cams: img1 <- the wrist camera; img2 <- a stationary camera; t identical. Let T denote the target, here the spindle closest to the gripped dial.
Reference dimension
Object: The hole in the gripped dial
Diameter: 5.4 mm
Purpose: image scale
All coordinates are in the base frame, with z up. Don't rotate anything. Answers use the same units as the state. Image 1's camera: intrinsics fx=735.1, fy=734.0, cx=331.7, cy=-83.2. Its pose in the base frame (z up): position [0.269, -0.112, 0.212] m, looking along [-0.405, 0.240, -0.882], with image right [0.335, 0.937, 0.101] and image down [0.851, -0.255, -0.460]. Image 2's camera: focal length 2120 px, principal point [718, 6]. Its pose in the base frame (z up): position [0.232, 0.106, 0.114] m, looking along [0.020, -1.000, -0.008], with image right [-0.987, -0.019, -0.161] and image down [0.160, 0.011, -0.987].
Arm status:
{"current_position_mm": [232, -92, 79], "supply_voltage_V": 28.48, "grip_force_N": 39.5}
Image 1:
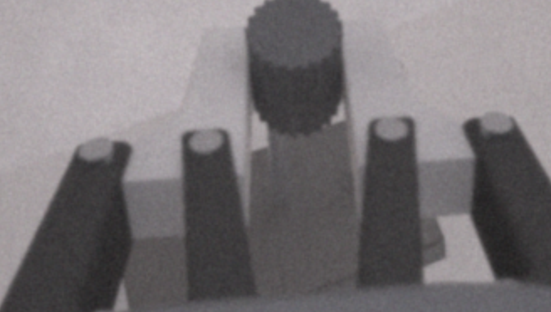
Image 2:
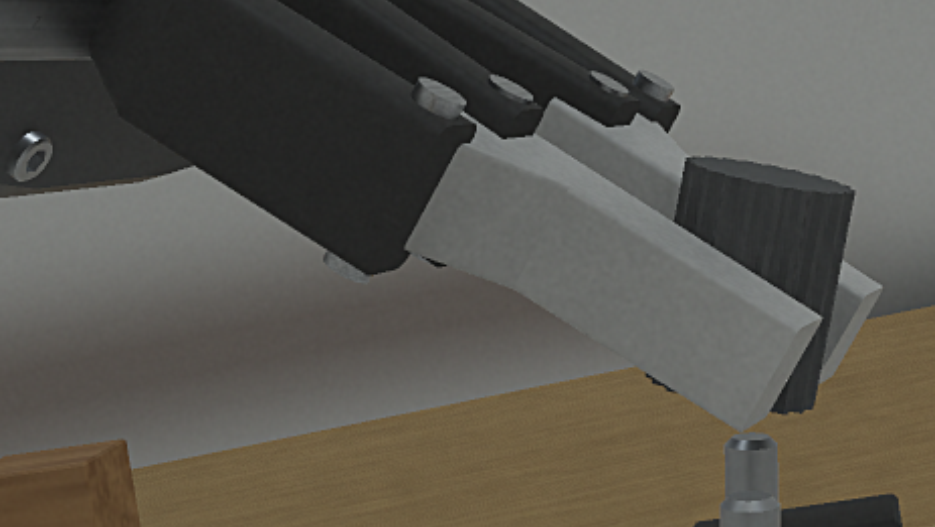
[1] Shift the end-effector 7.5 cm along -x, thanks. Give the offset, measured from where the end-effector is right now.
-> [-75, 0, 0]
